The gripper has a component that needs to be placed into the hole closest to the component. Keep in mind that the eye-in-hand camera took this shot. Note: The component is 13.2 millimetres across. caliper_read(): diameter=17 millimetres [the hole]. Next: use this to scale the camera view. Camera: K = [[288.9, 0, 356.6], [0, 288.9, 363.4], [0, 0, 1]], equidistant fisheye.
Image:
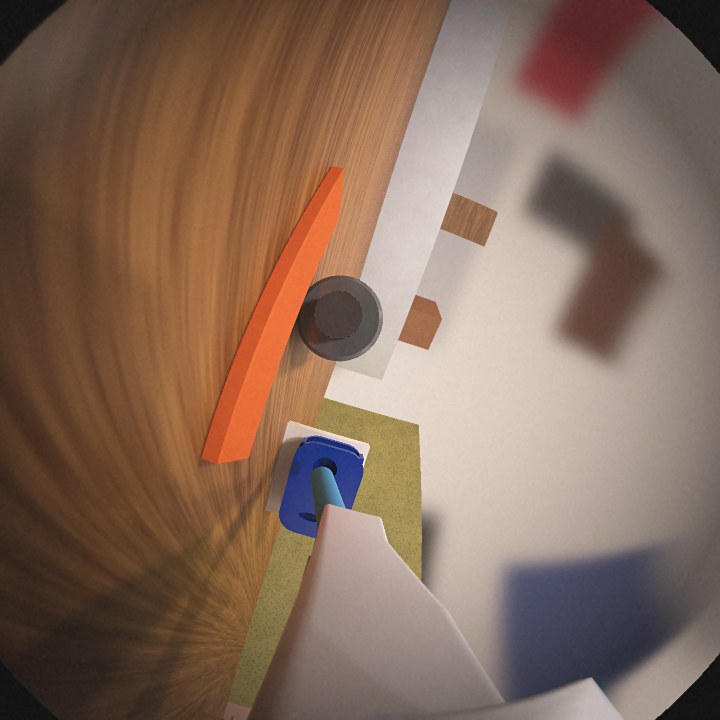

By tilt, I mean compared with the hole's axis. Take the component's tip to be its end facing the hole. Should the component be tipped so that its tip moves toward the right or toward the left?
Its tip should move toward the right.
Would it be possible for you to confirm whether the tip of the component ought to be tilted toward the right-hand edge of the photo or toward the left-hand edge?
It ought to be tilted toward the right-hand edge.
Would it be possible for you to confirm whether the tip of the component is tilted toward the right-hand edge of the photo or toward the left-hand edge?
It is tilted toward the left-hand edge.
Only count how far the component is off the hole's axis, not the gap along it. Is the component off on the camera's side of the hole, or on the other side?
the camera's side
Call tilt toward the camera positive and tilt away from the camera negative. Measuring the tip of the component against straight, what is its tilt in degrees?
-3°
